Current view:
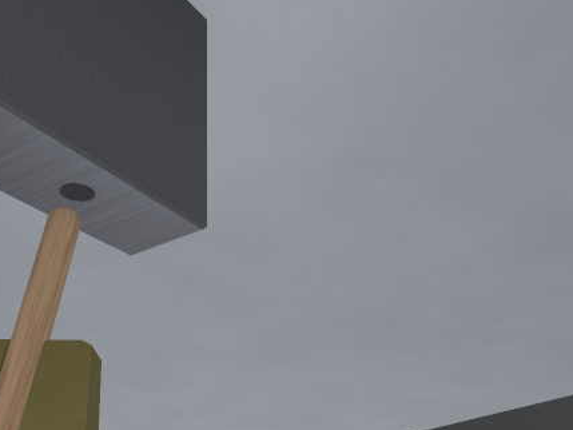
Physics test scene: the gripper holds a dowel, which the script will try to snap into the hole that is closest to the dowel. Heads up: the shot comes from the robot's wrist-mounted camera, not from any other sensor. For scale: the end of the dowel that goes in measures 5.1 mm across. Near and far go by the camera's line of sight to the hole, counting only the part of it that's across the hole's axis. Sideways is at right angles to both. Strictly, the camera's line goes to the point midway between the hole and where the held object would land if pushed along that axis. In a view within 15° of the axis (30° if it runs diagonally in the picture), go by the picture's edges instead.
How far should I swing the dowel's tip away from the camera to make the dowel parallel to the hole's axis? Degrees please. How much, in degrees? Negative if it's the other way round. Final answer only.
-7

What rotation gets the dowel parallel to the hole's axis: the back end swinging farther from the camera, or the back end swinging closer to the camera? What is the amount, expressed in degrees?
Farther, 7°

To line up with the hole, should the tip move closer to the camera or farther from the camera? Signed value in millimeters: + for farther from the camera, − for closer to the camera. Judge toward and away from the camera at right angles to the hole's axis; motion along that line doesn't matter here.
-2

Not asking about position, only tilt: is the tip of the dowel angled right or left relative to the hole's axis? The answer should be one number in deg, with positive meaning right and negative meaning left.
8

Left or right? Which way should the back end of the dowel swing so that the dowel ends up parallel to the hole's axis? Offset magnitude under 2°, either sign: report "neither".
Right
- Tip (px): x=67, y=210
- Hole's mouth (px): x=77, y=192
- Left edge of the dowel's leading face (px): x=59, y=209
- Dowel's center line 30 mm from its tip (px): x=20, y=374
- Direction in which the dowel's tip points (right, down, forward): [0.01, -0.85, 0.52]
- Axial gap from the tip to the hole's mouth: 2 mm
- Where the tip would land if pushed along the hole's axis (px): x=68, y=197
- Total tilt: 11°
